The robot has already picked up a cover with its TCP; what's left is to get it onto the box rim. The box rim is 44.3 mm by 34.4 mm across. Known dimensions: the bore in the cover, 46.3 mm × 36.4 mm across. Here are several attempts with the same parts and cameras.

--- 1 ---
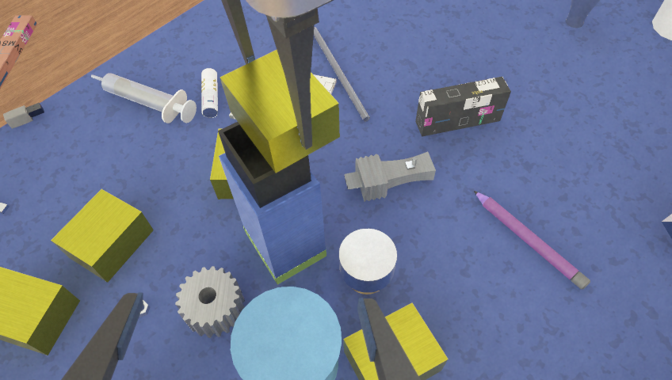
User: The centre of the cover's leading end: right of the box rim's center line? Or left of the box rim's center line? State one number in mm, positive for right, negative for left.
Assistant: 14.0
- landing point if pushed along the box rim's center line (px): [285, 132]
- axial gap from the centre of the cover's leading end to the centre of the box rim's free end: 6.8 mm

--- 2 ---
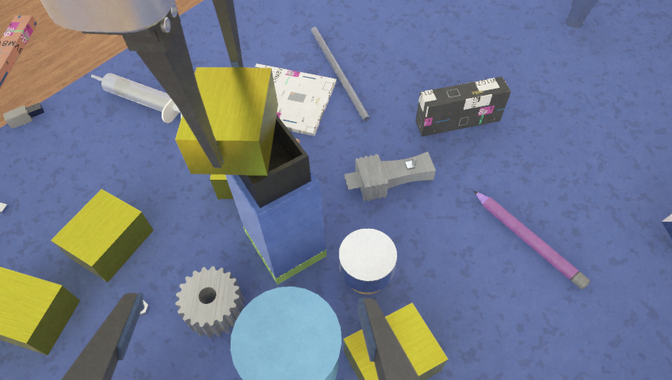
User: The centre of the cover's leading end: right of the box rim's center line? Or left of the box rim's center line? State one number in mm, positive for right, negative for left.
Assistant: -13.1
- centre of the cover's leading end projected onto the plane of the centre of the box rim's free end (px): [238, 144]
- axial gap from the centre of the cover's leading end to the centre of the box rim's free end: 5.4 mm

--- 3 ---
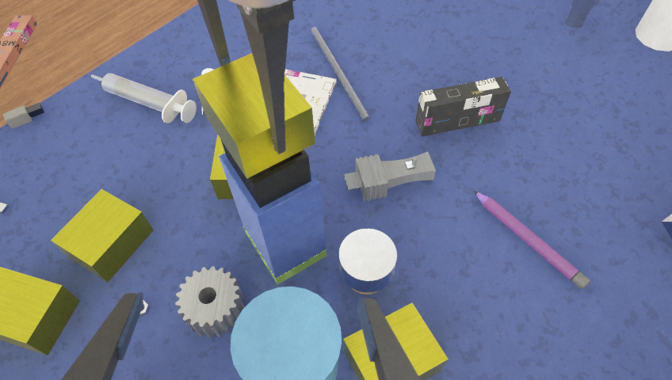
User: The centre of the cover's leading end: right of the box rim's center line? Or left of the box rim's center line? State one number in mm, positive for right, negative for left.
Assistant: 0.0
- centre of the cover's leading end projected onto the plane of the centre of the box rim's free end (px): [262, 143]
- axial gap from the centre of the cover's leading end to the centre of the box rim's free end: 11.7 mm

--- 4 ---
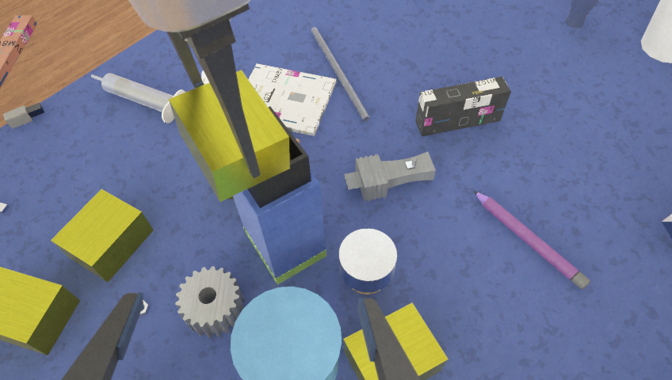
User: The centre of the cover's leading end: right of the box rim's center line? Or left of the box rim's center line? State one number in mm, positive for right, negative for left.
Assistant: -16.1
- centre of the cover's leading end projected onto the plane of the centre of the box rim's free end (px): [235, 157]
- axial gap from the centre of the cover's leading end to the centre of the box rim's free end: 5.9 mm

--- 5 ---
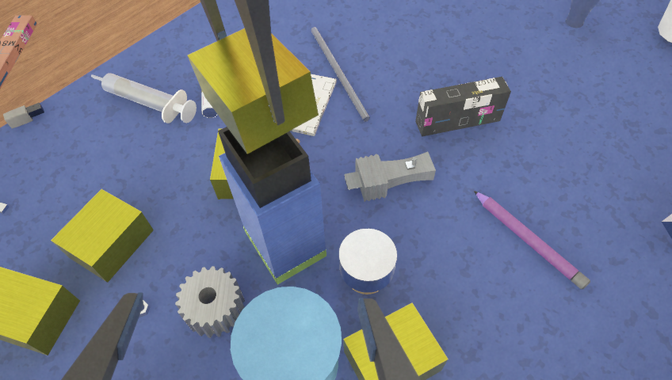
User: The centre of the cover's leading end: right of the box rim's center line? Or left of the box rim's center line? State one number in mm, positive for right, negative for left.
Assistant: 3.1
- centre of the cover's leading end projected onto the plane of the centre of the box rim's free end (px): [267, 140]
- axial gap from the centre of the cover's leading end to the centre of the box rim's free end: 28.2 mm

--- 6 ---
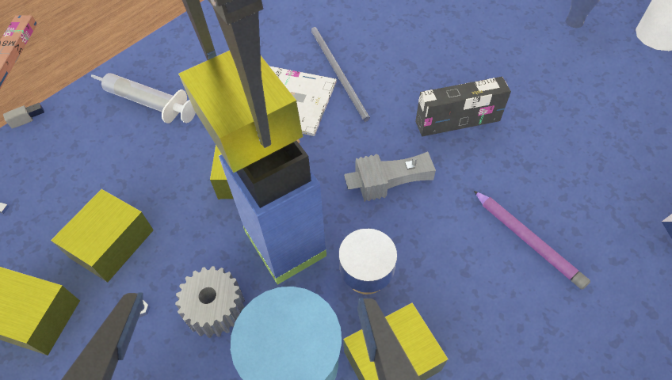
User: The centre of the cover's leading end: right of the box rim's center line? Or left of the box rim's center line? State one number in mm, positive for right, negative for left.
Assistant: -5.5
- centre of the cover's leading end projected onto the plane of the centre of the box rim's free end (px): [251, 140]
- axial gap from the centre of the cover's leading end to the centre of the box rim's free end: 14.9 mm

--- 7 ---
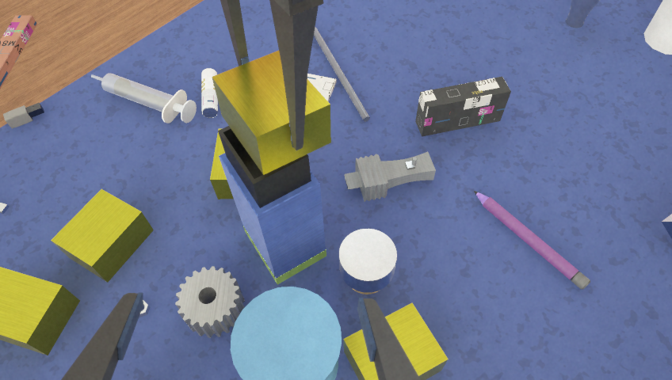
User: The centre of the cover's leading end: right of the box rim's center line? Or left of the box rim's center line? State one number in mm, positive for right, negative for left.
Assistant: 8.6
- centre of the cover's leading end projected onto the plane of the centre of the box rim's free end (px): [277, 139]
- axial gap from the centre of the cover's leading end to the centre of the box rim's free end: 9.1 mm

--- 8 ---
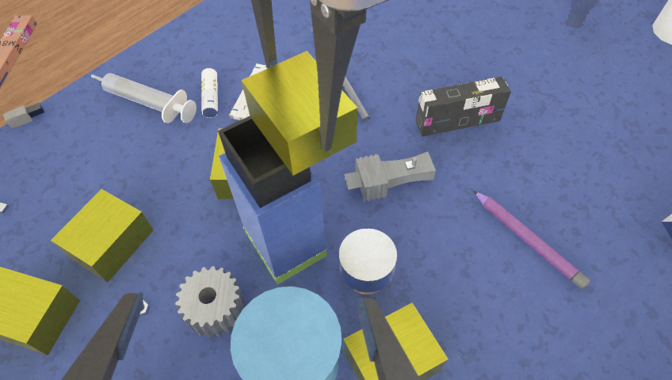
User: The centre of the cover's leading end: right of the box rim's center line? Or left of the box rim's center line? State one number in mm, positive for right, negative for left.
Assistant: 23.6
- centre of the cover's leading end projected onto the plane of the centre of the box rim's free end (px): [302, 130]
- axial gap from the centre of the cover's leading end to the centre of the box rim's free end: 1.7 mm
